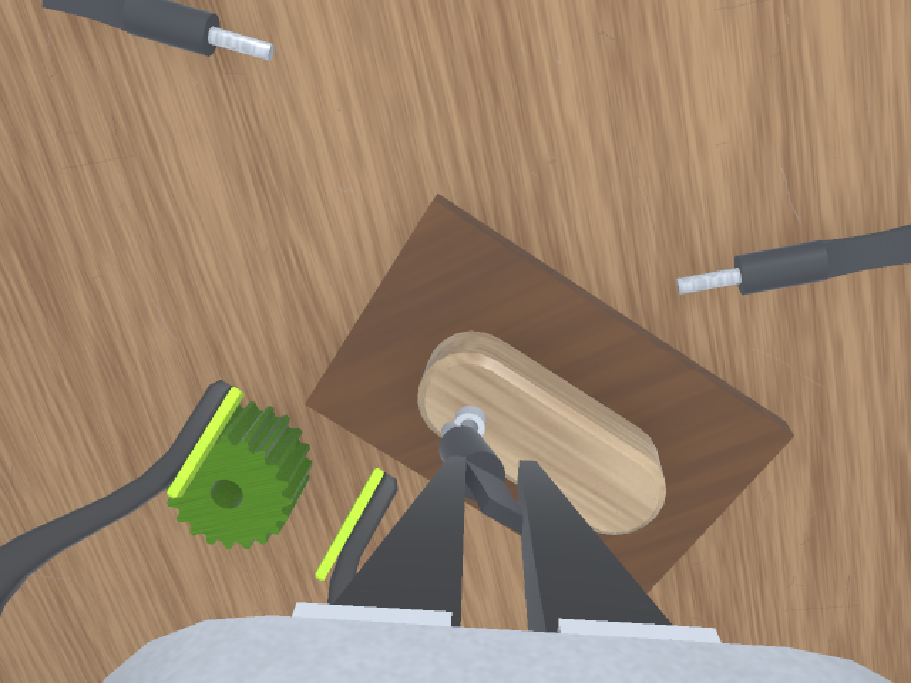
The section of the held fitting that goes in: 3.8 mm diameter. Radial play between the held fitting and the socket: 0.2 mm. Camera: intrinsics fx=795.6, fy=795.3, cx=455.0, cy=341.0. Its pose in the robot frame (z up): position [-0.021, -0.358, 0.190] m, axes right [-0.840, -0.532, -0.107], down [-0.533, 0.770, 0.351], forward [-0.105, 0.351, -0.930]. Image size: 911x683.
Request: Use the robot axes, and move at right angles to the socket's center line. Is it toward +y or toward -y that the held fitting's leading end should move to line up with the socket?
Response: -y
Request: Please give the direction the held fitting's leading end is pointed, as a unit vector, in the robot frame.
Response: [0.13, 0.32, -0.94]
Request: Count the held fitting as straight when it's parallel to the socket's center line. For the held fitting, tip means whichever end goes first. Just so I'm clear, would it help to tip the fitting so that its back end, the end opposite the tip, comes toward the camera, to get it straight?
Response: No
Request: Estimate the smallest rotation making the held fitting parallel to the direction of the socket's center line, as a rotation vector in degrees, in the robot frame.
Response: [-19, 8, 0]
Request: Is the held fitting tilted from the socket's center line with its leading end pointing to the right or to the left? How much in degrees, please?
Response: left, 14°
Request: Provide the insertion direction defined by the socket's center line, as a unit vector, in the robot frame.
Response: [0.00, 0.00, -1.00]
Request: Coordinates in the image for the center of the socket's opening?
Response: (469, 427)
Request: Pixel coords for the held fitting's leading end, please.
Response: (449, 429)
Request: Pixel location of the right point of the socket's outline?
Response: (477, 429)
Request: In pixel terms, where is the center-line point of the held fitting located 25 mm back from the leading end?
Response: (472, 464)
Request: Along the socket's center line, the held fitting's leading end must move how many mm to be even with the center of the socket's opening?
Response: 2.8 mm
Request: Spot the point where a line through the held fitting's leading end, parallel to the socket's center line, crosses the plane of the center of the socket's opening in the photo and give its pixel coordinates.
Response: (450, 424)
